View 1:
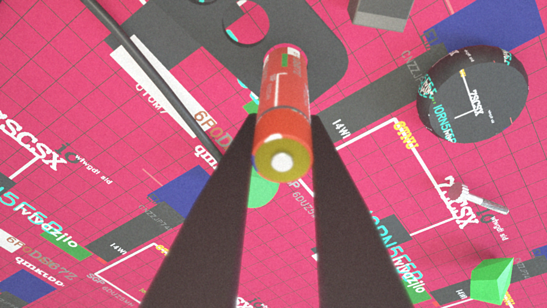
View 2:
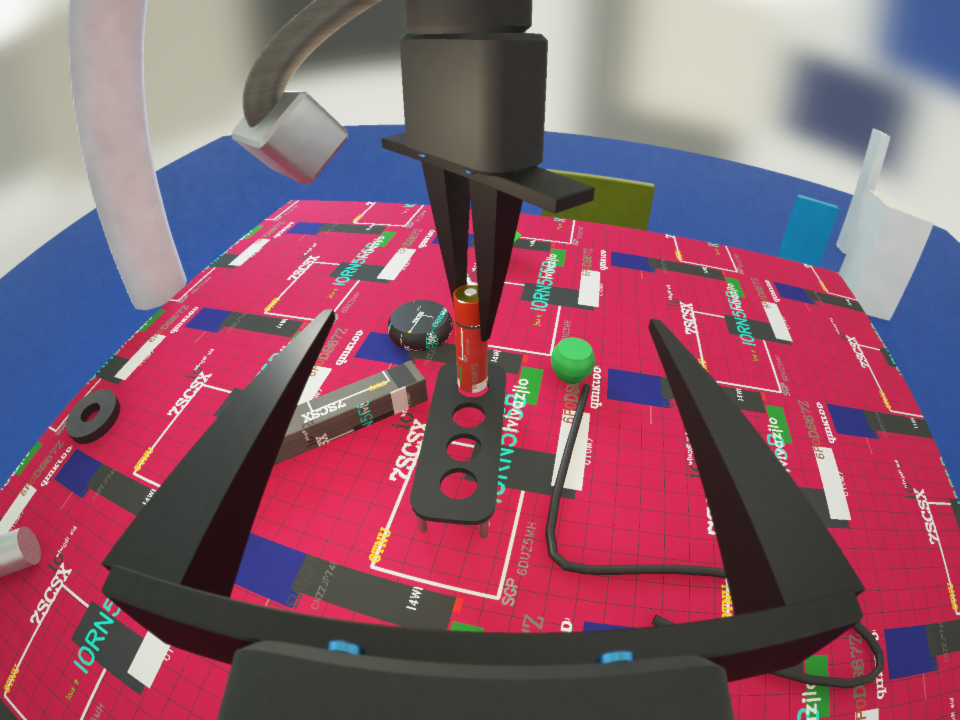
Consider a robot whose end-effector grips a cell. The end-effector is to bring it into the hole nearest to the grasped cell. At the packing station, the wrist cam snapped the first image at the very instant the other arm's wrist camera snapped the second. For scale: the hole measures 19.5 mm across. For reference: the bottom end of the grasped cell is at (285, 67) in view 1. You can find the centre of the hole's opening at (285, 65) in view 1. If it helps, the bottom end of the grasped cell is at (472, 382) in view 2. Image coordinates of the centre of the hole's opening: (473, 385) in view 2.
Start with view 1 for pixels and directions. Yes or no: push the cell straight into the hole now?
Yes. It's lined up and straight, so slide it straight in.
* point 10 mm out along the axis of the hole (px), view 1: (285, 75)
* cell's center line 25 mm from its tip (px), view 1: (284, 95)
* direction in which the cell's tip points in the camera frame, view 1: [0.04, -0.60, 0.80]
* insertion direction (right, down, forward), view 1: [0.04, -0.60, 0.80]
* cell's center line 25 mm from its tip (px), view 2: (471, 351)
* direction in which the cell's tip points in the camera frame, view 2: [0.00, 0.75, 0.66]
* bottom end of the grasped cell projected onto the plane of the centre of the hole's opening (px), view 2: (472, 386)
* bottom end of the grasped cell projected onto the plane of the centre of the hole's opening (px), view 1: (285, 64)
